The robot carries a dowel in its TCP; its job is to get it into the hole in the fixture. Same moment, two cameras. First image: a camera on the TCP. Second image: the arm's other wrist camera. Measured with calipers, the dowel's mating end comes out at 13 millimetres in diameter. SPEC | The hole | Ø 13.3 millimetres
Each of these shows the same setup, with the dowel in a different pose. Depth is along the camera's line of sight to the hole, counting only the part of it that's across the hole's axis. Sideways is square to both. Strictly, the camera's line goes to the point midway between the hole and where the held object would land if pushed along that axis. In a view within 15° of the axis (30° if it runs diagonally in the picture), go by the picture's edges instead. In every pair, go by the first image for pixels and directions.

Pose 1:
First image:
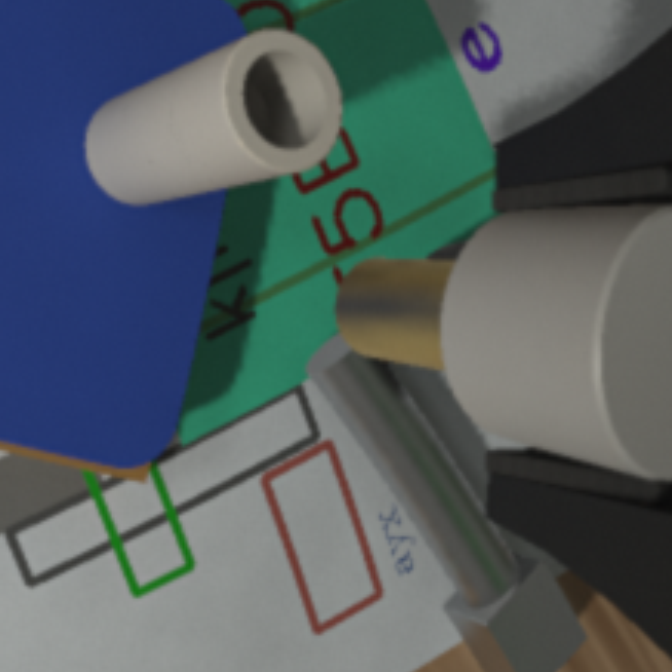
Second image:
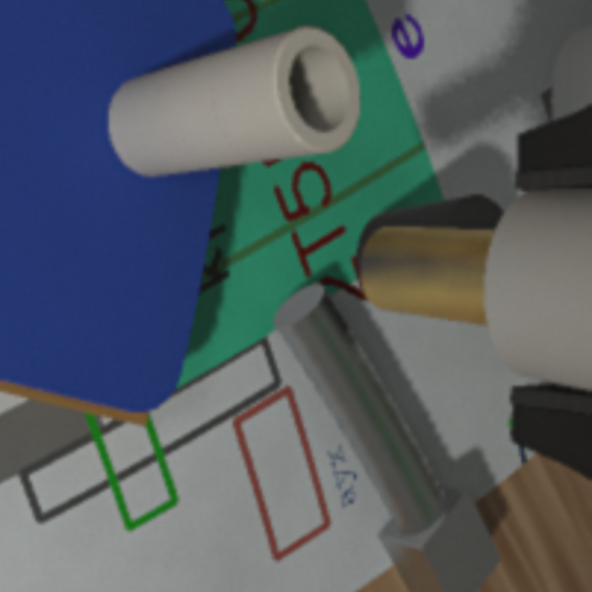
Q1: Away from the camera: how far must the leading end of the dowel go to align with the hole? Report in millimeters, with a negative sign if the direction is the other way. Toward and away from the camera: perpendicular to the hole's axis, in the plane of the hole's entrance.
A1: -8
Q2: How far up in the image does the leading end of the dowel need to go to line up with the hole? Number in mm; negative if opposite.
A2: 29
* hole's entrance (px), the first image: (285, 99)
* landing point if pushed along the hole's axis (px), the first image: (363, 307)

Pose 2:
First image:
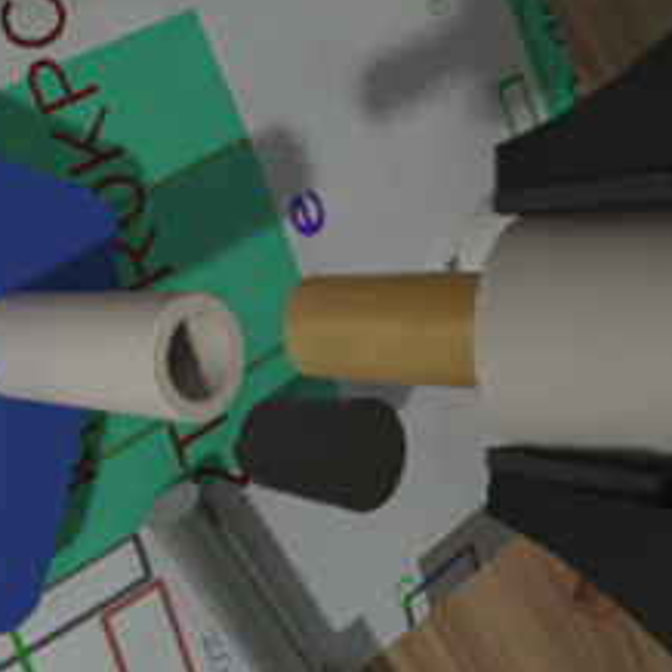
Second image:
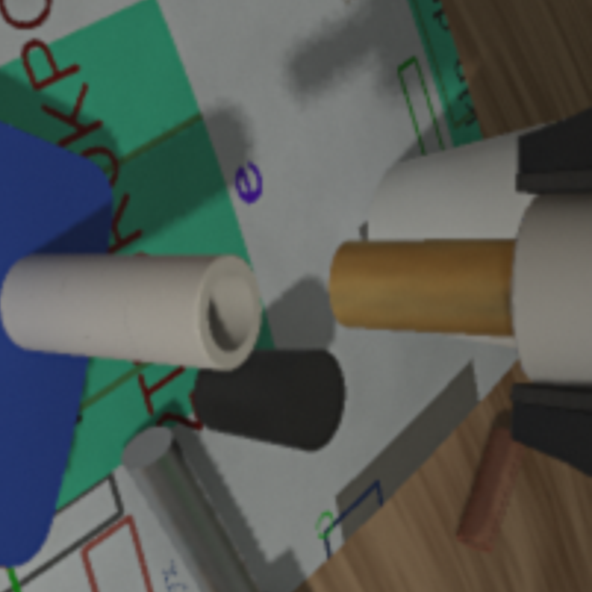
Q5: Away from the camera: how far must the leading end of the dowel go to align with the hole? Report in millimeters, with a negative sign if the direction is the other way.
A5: 3
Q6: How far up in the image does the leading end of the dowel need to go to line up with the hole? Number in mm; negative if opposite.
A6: -5
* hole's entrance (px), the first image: (200, 357)
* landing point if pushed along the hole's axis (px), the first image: (188, 322)

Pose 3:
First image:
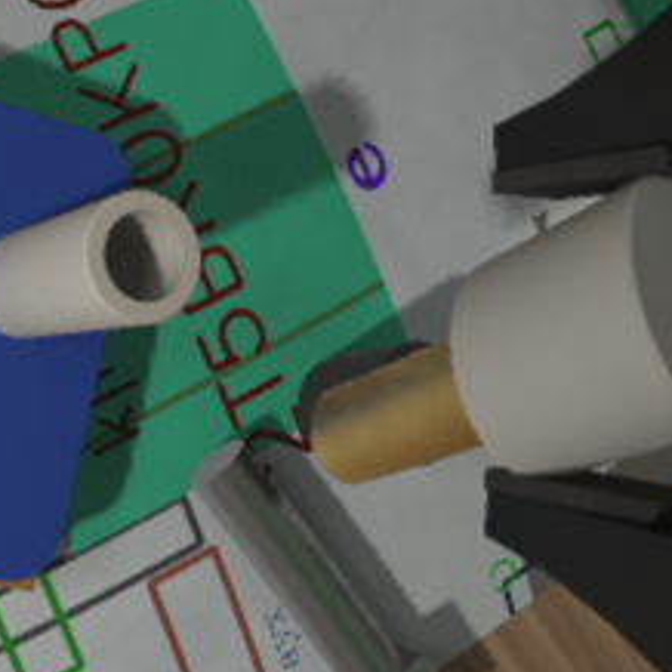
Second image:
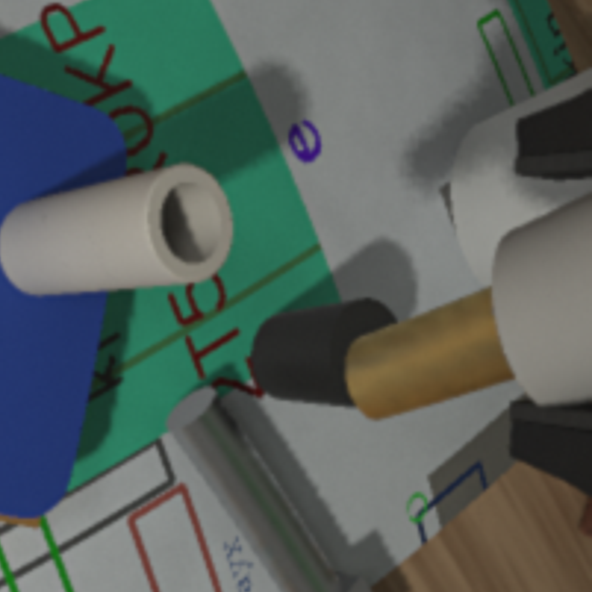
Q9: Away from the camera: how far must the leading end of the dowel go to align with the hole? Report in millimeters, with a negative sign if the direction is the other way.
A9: -17
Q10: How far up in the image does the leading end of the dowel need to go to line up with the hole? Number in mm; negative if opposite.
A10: 26
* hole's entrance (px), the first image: (145, 256)
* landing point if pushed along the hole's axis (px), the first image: (254, 429)

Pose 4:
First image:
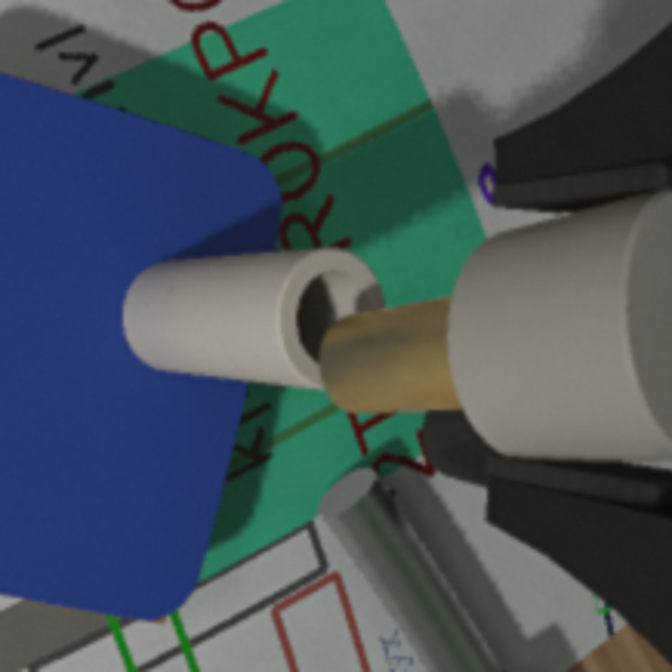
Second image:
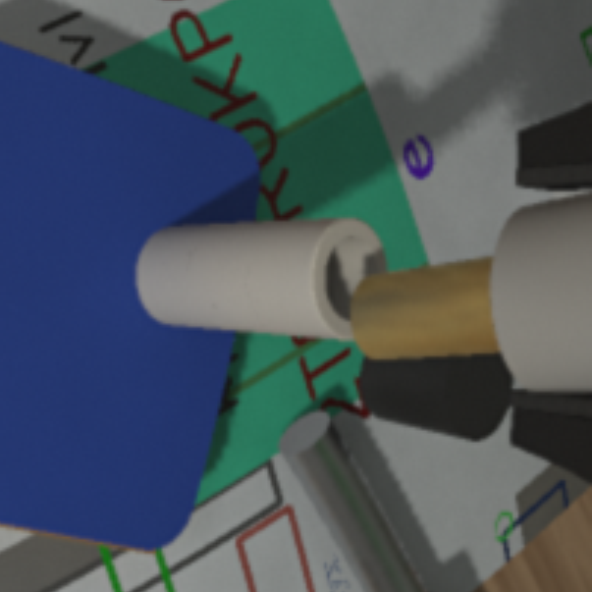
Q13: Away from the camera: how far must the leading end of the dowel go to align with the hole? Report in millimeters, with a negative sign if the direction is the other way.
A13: 0
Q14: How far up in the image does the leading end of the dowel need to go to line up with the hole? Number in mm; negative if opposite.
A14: 6
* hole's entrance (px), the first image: (334, 319)
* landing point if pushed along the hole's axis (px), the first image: (331, 361)

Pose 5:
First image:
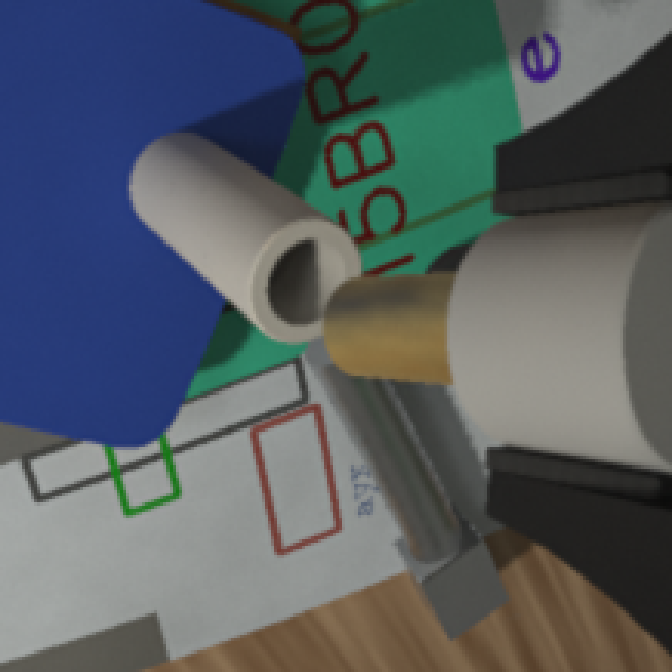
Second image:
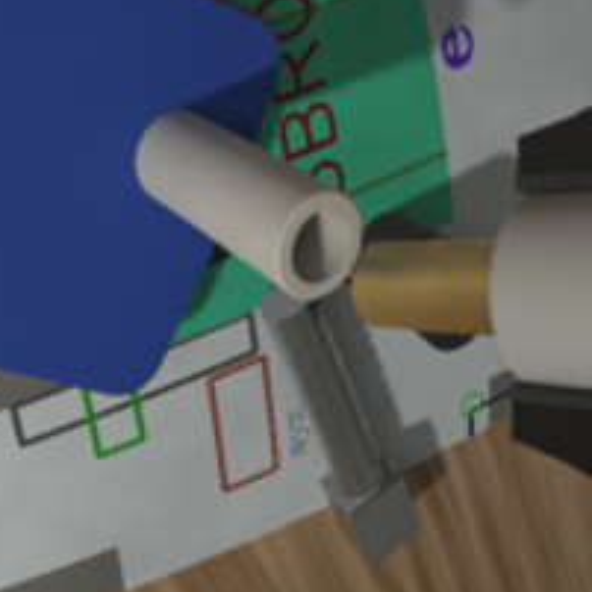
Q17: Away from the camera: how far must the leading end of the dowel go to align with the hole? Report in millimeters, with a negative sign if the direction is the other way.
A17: 0
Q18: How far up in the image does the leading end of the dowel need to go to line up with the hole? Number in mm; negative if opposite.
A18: 0
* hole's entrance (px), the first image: (307, 282)
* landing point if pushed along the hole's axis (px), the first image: (307, 282)

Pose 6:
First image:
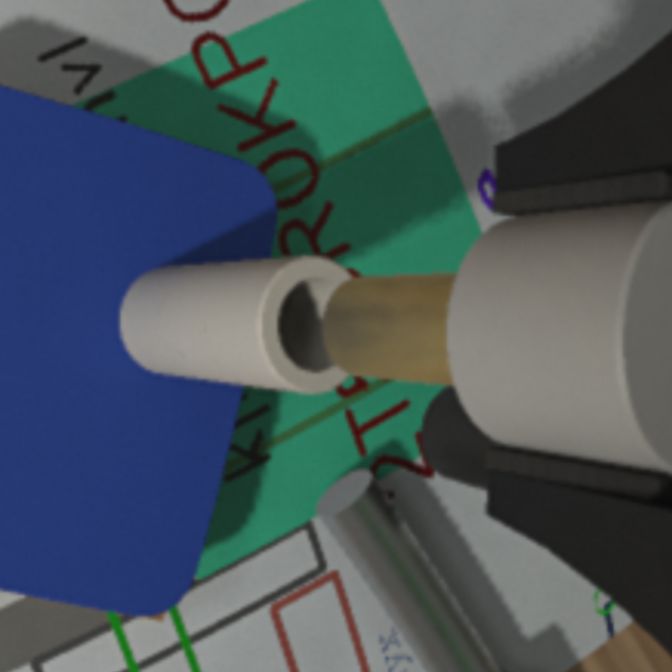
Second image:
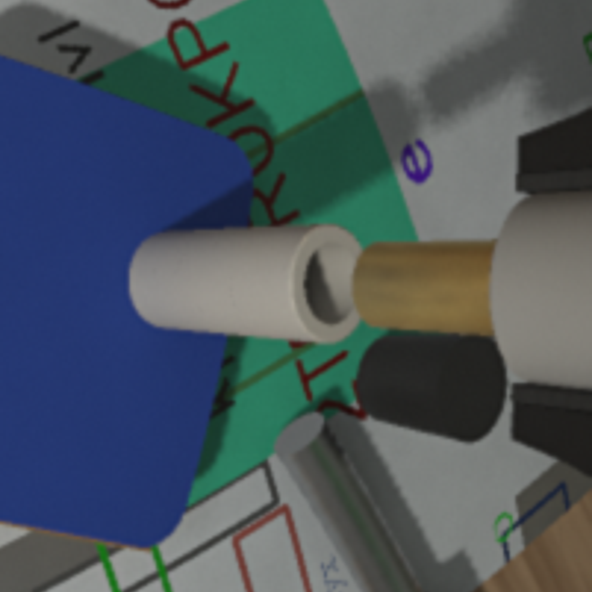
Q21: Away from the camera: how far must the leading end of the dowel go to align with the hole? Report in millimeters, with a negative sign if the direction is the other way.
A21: 0
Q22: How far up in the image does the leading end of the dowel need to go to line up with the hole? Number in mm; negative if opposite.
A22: 0
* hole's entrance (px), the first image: (316, 324)
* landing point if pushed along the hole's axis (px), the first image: (316, 324)
